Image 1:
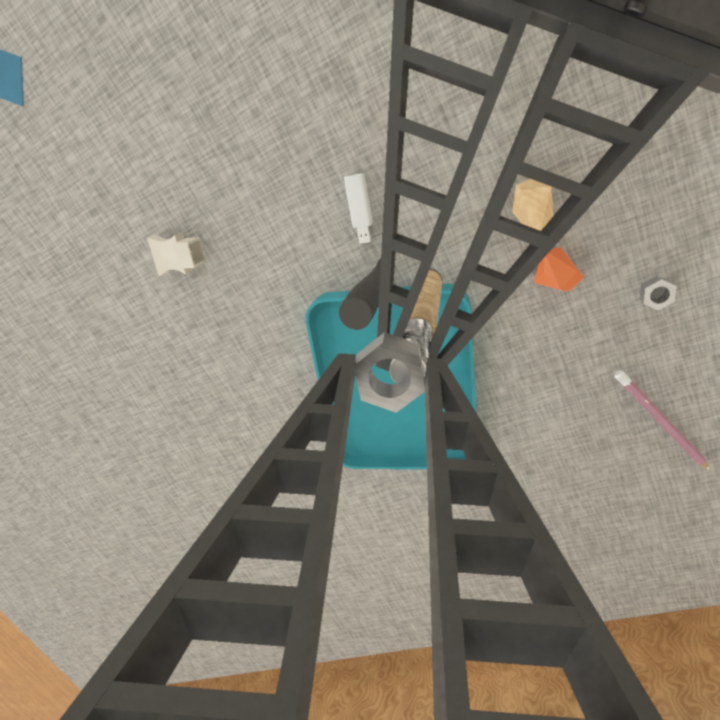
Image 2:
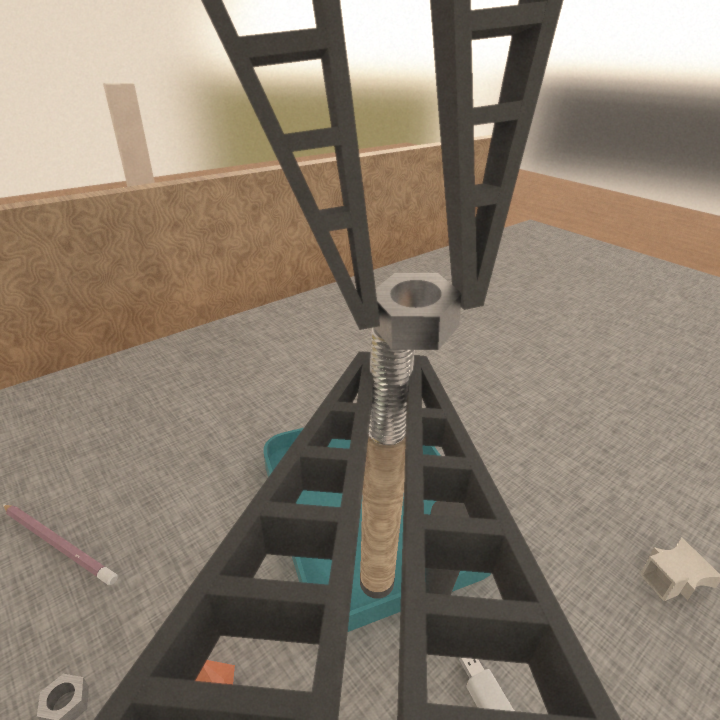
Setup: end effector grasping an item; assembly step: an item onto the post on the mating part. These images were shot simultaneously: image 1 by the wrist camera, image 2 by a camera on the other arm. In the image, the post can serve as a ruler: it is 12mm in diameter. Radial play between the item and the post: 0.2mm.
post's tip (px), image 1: [407, 371]
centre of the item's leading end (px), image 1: [391, 365]
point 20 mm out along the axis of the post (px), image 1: [400, 398]
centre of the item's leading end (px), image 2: [415, 327]
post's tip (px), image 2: [394, 329]
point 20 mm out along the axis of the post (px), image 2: [398, 259]
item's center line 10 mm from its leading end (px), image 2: [415, 293]
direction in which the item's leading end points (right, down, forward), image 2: [0.05, 0.76, 0.64]
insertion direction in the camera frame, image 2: [-0.03, 0.78, 0.62]
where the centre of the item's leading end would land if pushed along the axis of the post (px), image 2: [414, 331]
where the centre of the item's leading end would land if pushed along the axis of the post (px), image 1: [391, 364]
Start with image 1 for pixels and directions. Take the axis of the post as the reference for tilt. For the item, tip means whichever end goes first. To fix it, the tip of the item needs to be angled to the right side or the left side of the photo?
It needs to be angled to the right side.
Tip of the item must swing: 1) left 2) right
2
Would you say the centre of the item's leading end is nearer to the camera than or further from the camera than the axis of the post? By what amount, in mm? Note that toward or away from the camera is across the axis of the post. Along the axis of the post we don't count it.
nearer, 0.8 mm
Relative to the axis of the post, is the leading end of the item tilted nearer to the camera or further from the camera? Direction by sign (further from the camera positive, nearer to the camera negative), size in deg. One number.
+1
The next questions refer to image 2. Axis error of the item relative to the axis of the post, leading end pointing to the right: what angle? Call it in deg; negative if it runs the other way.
+4
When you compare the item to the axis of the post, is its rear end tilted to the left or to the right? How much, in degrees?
left, 4°
